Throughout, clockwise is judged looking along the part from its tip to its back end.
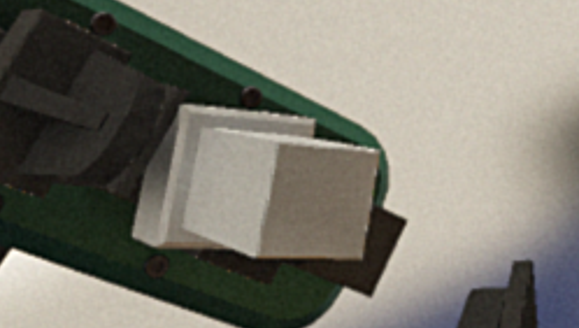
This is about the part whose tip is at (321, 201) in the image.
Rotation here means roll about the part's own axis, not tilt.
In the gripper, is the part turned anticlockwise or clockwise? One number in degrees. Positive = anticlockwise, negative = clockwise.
19
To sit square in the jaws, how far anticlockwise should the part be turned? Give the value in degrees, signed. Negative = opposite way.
-19
